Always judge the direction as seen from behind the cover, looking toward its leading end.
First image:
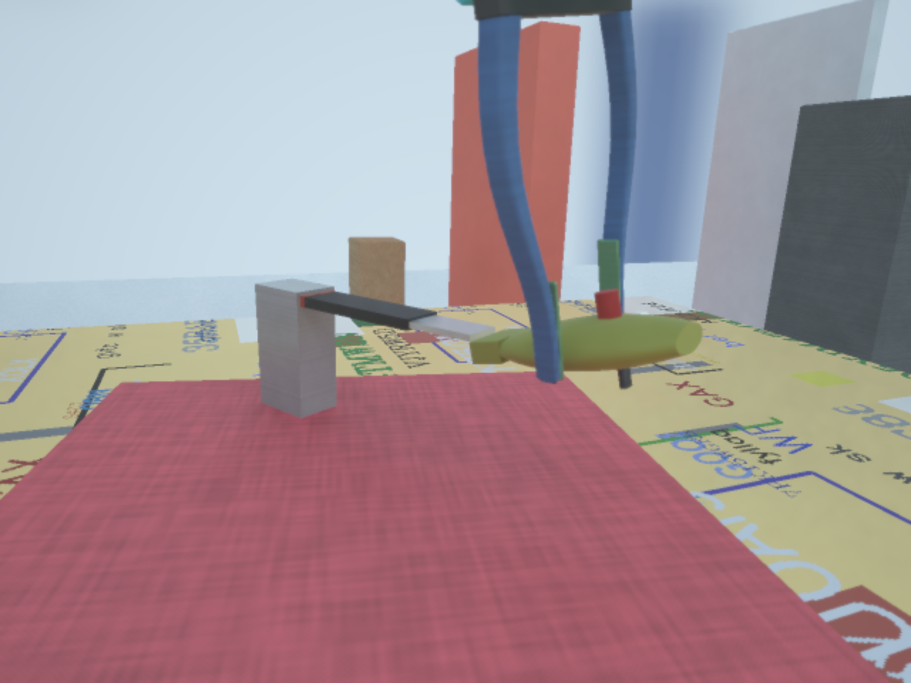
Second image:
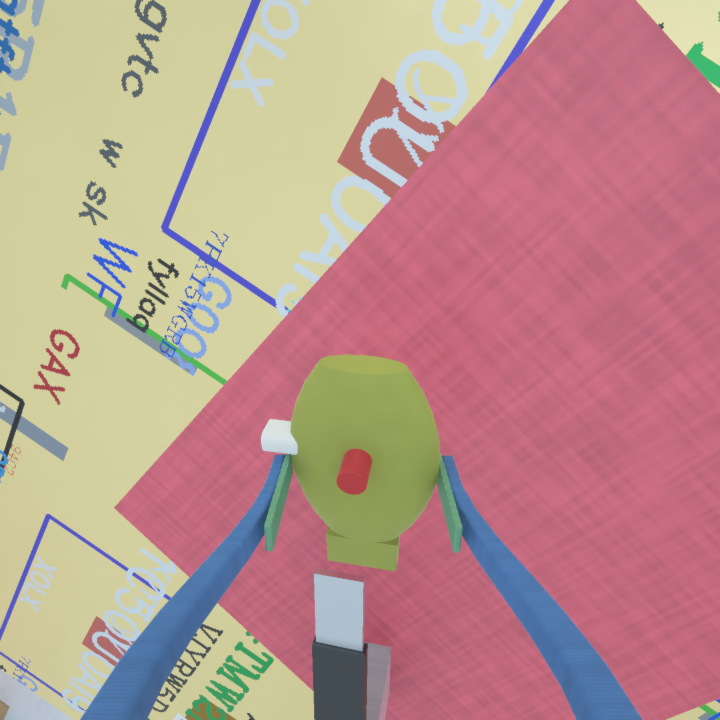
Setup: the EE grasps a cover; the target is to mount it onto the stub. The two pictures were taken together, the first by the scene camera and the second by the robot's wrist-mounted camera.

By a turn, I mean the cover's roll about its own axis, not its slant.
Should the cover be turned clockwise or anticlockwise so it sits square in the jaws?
Anticlockwise
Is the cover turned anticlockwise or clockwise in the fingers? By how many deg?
Clockwise, 10 degrees
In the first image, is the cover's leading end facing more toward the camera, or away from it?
Away
